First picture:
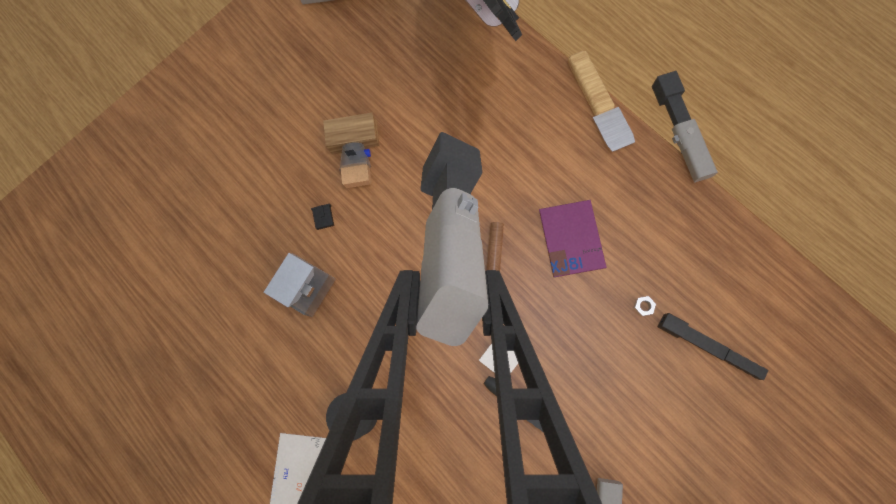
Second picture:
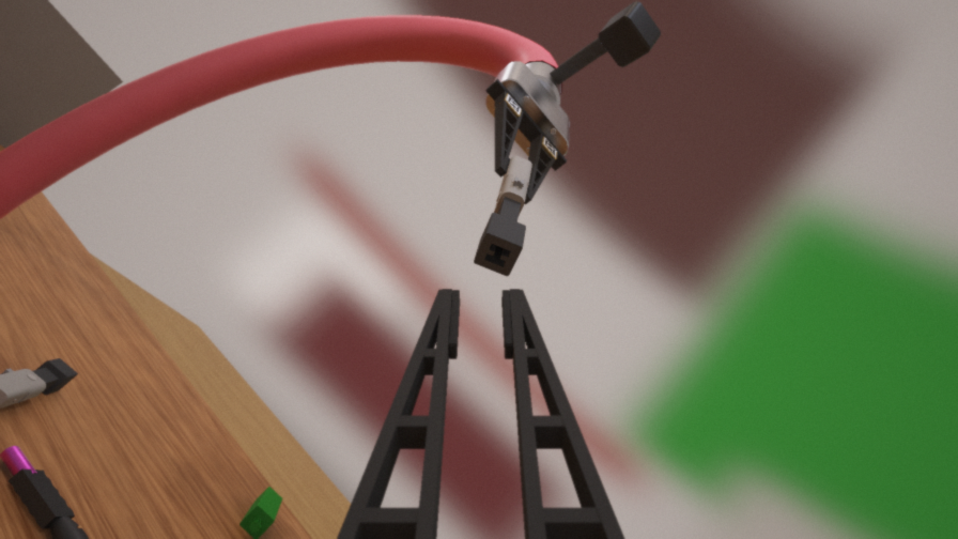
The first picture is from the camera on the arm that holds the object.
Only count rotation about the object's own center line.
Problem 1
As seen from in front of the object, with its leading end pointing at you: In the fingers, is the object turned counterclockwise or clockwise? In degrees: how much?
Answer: counterclockwise, 26.4°
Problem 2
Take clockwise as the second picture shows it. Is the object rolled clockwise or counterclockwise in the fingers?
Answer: counterclockwise
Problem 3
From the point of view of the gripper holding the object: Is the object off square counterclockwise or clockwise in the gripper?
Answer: clockwise
